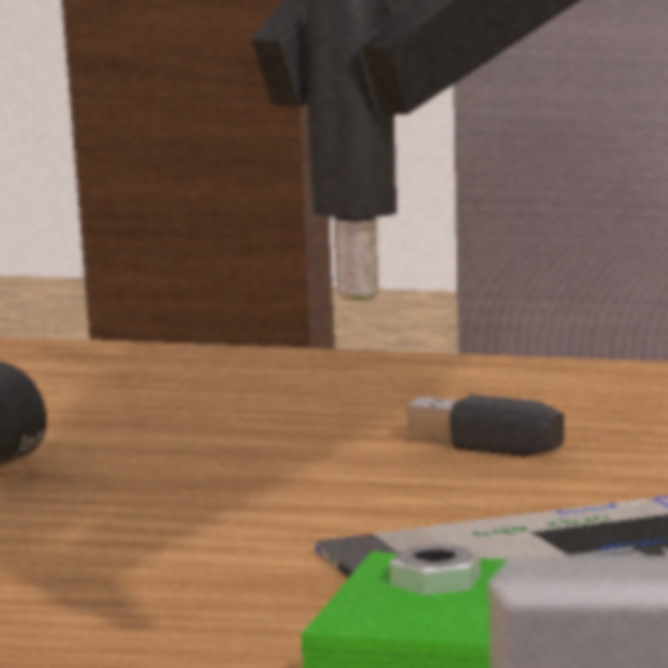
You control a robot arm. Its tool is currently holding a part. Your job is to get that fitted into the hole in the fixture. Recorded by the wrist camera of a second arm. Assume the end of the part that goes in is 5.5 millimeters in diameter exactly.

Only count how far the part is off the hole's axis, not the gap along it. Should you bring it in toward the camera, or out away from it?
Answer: Out away from it

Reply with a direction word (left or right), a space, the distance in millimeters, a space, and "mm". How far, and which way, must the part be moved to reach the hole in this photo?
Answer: right 9.3 mm

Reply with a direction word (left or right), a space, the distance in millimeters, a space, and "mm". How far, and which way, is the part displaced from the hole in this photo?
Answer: left 9.3 mm
